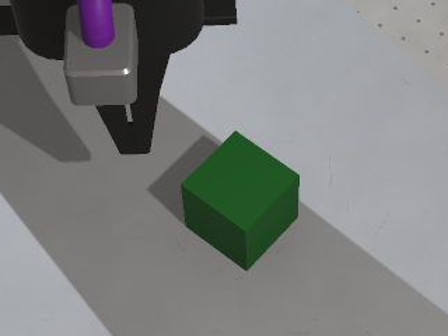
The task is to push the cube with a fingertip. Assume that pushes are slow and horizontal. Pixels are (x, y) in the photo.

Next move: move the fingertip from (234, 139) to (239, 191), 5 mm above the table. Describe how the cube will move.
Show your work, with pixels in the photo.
In the photo, it goes mostly down.
The center of mass is at (241, 201). Projected to the push's height, it's at (241, 218).
The push's line passes through the center of mass.
Pushing down, through the center of mass, slides it with almost no turn.
Answer: It slides along with almost no turn.
